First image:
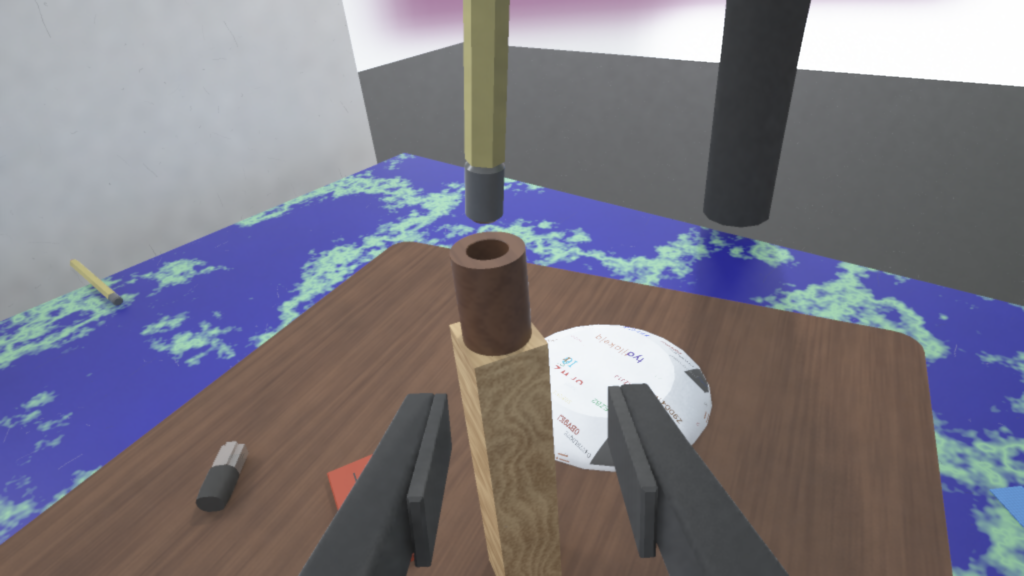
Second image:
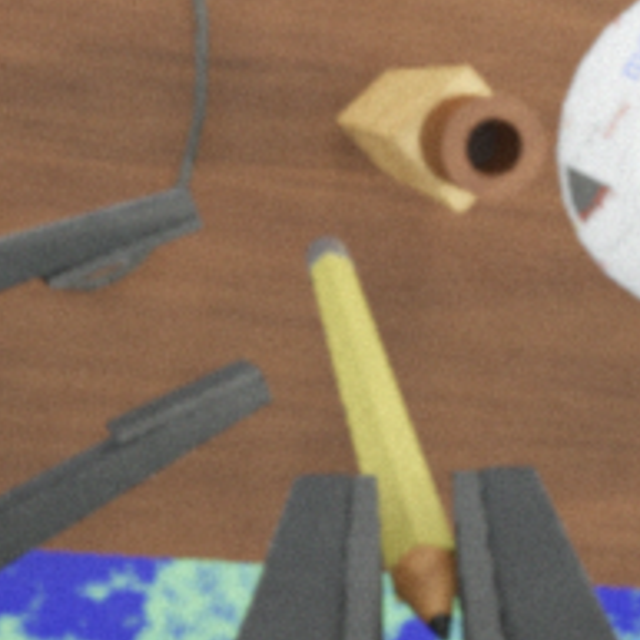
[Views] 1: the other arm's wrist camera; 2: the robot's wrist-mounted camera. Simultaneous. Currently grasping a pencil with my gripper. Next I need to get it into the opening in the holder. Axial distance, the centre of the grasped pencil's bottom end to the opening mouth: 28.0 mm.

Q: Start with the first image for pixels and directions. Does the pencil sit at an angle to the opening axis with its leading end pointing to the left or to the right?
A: left

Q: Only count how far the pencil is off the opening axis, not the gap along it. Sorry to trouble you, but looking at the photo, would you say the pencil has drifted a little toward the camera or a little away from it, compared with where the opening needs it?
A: toward

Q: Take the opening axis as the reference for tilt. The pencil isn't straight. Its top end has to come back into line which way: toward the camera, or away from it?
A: away

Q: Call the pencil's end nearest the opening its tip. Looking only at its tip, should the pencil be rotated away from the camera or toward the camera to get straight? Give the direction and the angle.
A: Toward the camera, 3.4°

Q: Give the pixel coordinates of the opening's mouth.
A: (487, 249)

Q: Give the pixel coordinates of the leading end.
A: (484, 217)

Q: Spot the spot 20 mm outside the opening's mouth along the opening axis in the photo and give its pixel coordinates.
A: (479, 178)

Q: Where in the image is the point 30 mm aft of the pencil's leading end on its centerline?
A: (485, 46)

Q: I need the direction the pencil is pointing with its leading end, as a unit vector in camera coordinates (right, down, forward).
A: [-0.04, 0.81, 0.58]

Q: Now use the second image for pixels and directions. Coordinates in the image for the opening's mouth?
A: (494, 147)

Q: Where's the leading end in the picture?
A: (326, 255)

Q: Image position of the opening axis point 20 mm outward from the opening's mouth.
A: (519, 153)

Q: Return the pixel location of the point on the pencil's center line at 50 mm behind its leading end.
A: (358, 358)

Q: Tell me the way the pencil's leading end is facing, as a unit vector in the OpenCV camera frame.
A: [-0.14, -0.27, 0.95]

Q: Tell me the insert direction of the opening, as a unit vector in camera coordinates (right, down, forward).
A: [-0.14, -0.15, 0.98]

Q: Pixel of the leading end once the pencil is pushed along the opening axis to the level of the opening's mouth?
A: (313, 234)

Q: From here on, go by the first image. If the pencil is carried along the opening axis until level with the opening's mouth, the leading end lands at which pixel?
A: (498, 337)

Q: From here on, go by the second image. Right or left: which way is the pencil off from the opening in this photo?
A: It's off to the left.

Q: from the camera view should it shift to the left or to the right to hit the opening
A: to the right

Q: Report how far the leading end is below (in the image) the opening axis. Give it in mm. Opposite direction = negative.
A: 16.3

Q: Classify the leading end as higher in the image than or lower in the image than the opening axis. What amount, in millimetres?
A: lower, 16.3 mm
